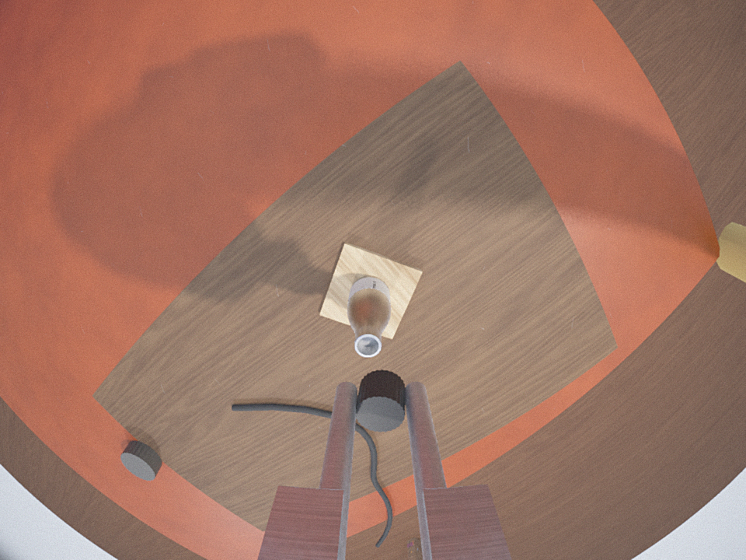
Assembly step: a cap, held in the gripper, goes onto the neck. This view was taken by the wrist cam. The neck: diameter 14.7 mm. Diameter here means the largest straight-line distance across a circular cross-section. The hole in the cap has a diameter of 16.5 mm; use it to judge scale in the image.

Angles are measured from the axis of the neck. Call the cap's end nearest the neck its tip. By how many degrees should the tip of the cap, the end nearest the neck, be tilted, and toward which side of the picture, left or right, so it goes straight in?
4° to the left

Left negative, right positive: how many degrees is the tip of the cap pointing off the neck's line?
4°

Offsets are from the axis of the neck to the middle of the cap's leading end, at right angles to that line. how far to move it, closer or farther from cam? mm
farther, 2 mm

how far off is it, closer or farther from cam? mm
closer, 2 mm

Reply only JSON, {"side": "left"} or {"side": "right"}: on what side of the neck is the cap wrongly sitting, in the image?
{"side": "right"}
